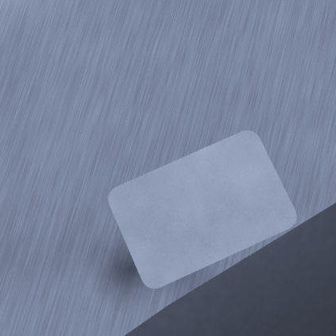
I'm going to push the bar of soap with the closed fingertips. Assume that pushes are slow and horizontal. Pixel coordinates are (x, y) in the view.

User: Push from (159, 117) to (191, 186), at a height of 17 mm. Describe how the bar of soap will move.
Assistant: It slides along with almost no turn.

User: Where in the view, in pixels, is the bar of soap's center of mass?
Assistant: (199, 209)

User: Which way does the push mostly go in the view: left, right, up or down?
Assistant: down
